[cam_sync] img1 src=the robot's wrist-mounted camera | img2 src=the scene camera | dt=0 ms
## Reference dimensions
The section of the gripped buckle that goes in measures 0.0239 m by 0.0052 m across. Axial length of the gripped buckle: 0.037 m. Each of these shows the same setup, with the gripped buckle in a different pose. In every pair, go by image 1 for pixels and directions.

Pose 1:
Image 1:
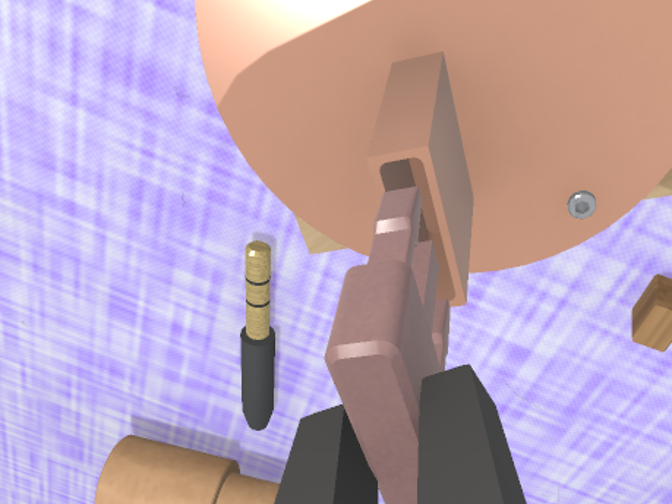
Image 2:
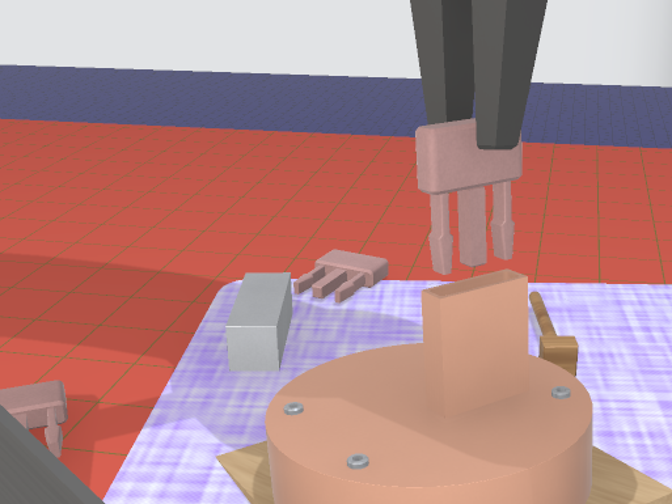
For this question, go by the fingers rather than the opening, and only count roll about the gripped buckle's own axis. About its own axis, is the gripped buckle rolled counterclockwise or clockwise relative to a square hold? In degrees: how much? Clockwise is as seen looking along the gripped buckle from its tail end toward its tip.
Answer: Clockwise, 11.8°
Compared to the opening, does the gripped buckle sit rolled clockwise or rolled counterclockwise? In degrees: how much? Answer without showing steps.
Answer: 0.0°
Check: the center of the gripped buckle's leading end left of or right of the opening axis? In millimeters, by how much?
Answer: Right, 0.2 mm
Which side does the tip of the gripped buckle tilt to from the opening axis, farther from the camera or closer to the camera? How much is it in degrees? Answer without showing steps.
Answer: Closer, 0.1°
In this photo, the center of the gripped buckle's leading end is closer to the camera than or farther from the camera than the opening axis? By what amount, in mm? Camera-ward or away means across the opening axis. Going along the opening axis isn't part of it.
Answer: Closer, 0.2 mm
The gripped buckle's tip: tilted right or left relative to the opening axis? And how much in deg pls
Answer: 0.0°
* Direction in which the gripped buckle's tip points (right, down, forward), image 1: [0.11, -0.71, 0.69]
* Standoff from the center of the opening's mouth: 5.1 mm

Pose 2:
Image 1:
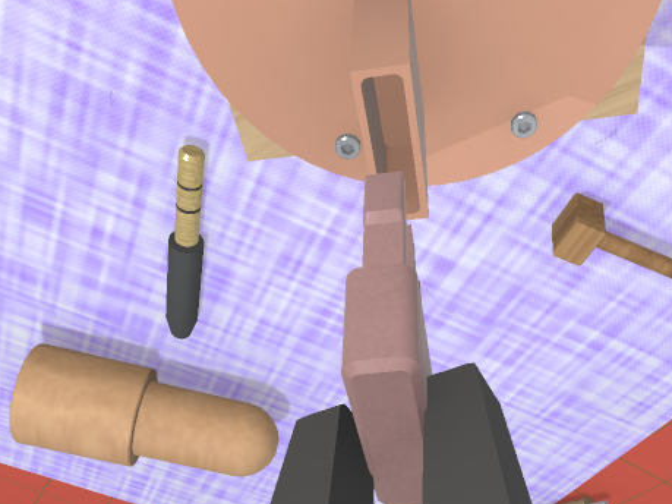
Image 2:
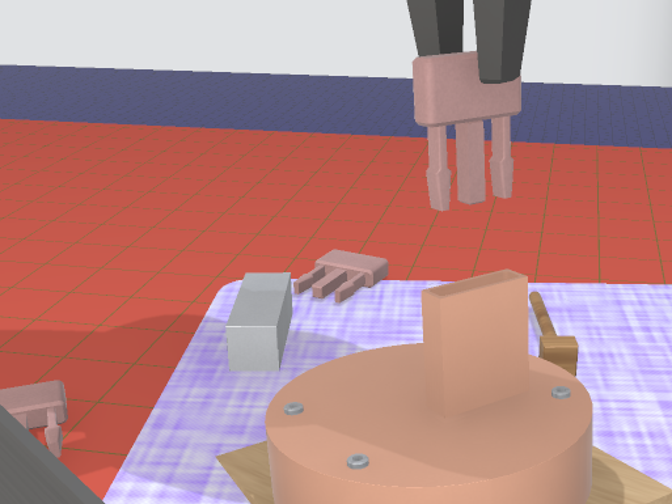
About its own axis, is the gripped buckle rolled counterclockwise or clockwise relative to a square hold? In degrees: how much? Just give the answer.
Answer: Clockwise, 18.7°
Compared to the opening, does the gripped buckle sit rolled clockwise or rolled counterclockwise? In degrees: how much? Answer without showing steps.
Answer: 0.0°
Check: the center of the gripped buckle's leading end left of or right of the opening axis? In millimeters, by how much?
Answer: Right, 0.3 mm
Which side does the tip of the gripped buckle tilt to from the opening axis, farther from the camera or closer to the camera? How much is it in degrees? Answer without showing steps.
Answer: Closer, 0.1°
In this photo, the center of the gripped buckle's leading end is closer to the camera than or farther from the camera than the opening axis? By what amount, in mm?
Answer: 0.0 mm
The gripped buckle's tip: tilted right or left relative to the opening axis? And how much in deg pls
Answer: Left, 0.1°
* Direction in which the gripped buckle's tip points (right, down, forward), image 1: [0.00, -0.79, 0.62]
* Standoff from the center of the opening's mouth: 21.3 mm

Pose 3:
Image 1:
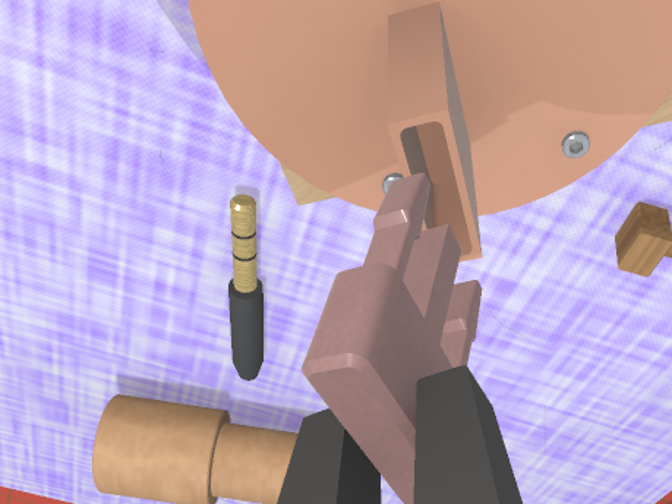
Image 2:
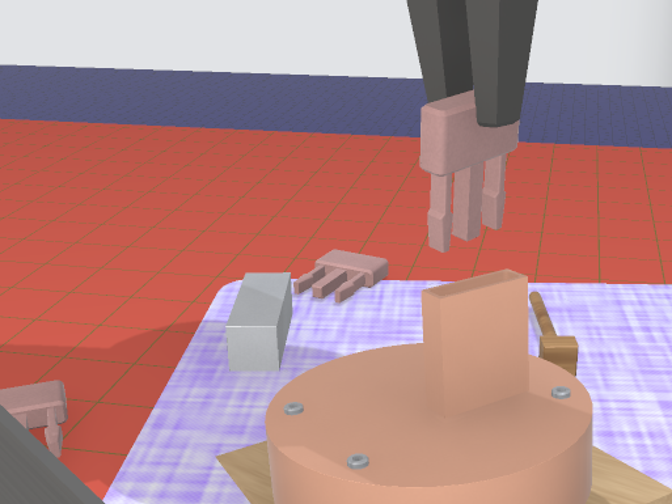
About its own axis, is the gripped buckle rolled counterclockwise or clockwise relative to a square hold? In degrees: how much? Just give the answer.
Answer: Clockwise, 0.9°
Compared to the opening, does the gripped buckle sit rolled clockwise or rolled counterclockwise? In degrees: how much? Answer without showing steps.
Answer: Counterclockwise, 11.1°
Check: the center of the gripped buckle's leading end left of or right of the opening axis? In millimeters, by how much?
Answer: Left, 0.3 mm
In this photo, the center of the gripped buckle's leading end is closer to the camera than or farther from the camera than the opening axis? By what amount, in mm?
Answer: Closer, 2.3 mm
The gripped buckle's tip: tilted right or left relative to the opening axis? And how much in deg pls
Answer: Right, 11.7°
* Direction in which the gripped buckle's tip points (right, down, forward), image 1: [0.20, -0.77, 0.60]
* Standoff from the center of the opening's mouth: 12.9 mm

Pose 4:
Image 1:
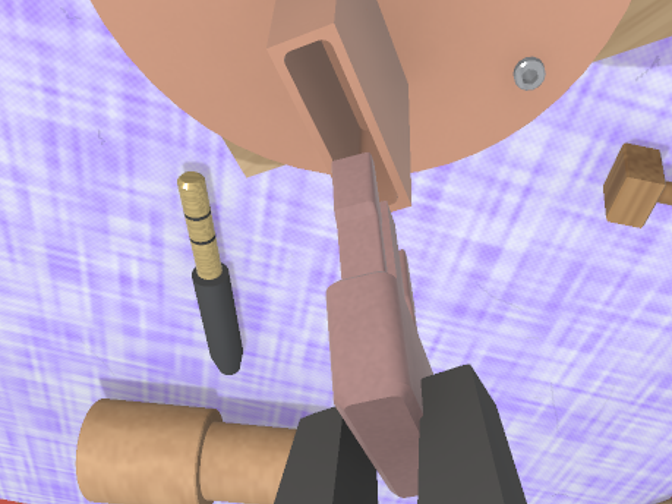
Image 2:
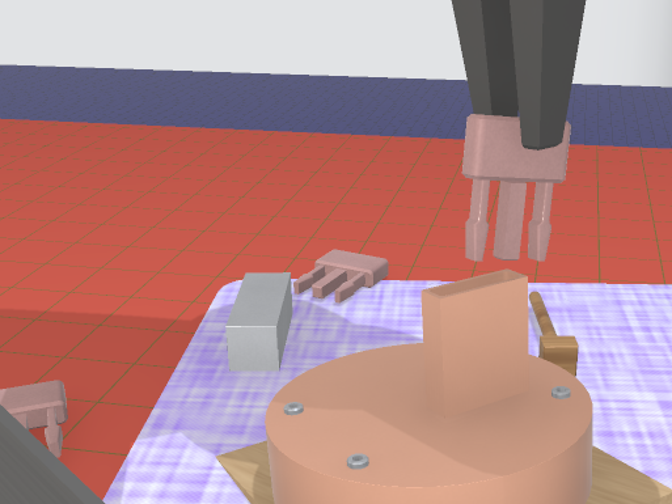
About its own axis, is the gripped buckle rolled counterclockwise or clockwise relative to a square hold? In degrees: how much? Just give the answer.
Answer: Clockwise, 12.6°
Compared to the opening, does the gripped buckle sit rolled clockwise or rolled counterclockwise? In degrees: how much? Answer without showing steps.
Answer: Clockwise, 6.1°
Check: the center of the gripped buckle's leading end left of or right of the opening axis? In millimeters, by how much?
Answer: Right, 4.0 mm
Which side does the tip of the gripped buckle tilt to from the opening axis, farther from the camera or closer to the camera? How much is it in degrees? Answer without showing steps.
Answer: Closer, 8.5°
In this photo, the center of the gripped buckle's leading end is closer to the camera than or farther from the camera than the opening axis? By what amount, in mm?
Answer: Farther, 9.1 mm
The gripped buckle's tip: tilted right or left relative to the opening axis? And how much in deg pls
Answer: Left, 6.2°
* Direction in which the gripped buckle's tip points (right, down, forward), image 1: [-0.10, -0.87, 0.48]
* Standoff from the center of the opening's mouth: 4.5 mm
